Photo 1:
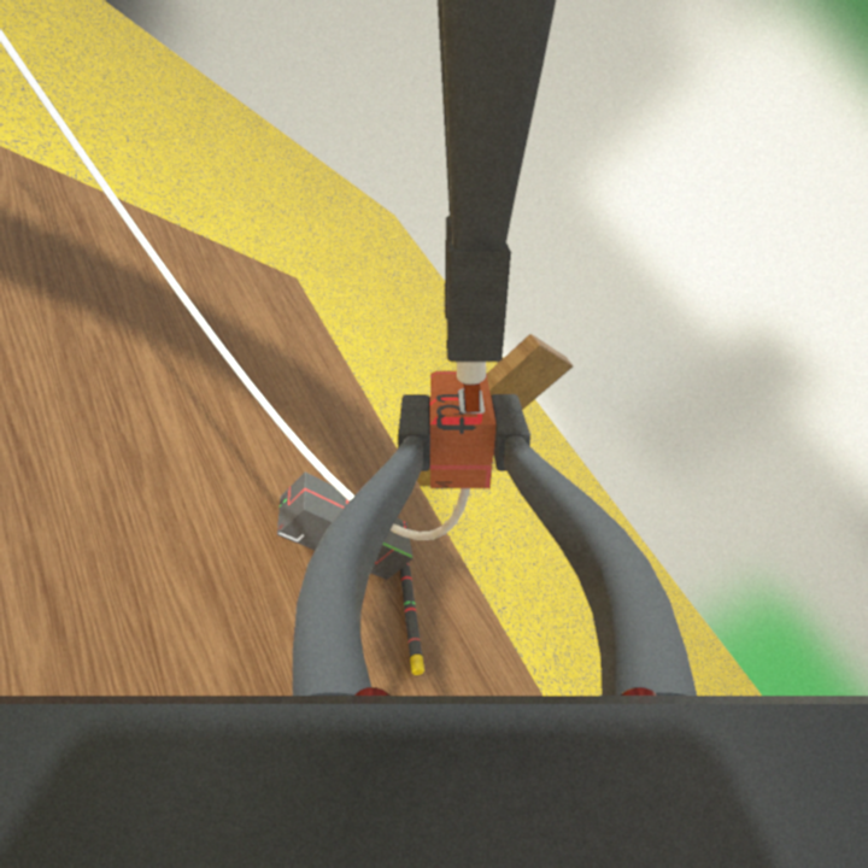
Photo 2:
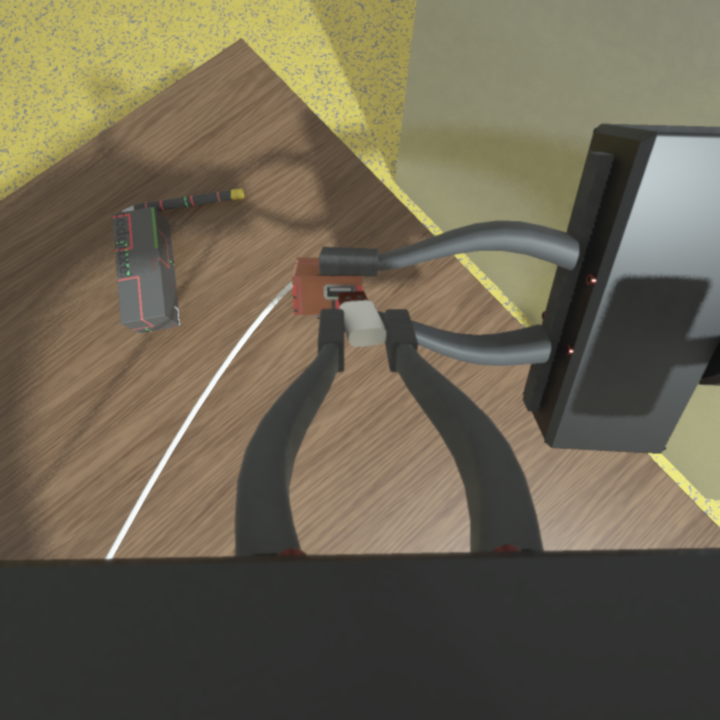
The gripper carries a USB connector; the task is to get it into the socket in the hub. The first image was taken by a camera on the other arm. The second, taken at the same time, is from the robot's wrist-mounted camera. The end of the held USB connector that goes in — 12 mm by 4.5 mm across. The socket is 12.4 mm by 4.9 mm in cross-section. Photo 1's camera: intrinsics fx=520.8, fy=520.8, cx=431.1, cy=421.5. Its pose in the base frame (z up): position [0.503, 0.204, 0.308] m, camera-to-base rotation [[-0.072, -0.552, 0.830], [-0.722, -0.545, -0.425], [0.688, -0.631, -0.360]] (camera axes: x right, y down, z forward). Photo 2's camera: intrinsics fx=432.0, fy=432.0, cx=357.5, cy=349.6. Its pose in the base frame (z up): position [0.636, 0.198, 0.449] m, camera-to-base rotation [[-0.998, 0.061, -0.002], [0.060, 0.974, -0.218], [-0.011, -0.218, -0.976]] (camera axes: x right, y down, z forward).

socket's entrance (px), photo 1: [471, 400]
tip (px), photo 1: [471, 399]
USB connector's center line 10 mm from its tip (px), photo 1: [470, 373]
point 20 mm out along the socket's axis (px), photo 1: [474, 342]
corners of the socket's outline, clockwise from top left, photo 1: [462, 390], [477, 390], [480, 411], [464, 411]
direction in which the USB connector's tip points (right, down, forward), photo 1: [0.08, 0.72, 0.69]
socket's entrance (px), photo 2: [340, 292]
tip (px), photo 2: [351, 295]
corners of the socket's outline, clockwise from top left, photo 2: [326, 286], [353, 287], [353, 297], [326, 296]
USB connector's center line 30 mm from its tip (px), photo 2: [365, 331]
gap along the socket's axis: 3 mm
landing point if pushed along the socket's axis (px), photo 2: [351, 292]
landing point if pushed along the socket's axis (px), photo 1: [471, 409]

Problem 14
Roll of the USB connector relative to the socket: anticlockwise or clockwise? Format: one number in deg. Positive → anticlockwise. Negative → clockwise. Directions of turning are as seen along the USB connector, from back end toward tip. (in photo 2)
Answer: 0.0

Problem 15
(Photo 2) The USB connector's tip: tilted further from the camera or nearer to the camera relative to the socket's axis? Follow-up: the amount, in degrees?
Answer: nearer, 5.1°

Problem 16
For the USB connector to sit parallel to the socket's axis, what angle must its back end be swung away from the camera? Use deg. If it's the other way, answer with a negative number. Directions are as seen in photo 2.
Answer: -5.1

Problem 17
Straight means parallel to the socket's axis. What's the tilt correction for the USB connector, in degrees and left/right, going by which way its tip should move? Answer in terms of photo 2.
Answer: 9.9° right

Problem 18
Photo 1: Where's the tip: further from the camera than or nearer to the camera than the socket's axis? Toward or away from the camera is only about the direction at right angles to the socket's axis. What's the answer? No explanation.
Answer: nearer

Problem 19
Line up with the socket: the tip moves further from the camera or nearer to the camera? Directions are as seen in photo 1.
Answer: further
